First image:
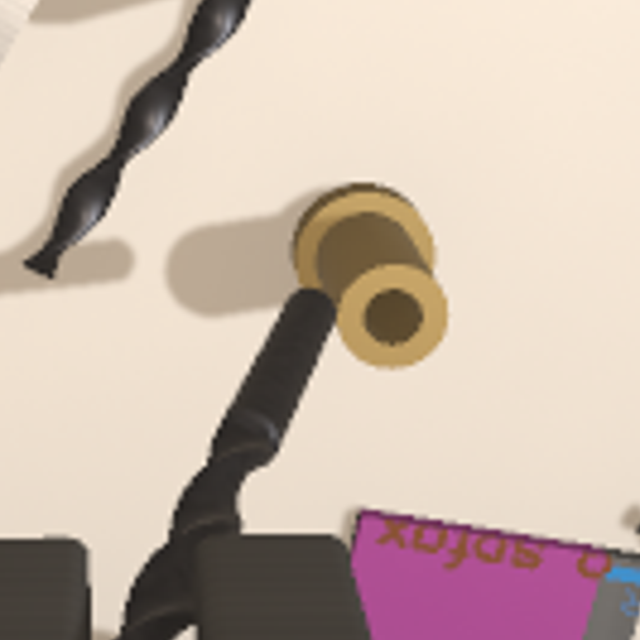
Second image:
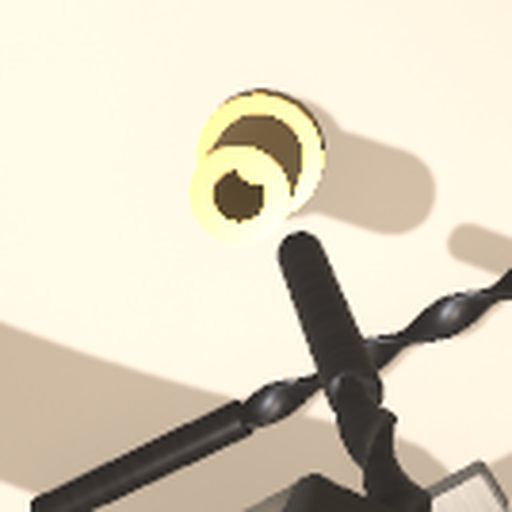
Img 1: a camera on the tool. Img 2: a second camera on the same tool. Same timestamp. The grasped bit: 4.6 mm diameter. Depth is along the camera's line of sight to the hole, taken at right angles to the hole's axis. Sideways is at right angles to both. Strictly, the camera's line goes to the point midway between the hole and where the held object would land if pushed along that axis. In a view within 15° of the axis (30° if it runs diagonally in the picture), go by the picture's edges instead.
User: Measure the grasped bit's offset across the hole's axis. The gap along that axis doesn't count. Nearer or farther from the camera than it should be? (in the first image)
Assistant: nearer
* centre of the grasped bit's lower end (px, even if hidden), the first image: (311, 310)
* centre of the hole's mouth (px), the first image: (392, 317)
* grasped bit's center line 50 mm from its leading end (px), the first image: (182, 571)
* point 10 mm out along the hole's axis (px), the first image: (411, 356)
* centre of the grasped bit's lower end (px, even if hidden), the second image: (299, 251)
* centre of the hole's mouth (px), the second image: (239, 195)
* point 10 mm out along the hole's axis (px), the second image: (225, 221)
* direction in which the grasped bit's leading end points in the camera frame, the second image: [-0.20, -0.40, 0.90]
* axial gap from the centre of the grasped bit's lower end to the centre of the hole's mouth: 2.6 mm
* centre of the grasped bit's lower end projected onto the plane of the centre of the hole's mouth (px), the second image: (301, 244)
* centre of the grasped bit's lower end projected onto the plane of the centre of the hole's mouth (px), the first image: (308, 301)

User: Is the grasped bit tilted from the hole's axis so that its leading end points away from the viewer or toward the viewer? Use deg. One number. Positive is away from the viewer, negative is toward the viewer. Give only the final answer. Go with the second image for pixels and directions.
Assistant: -1
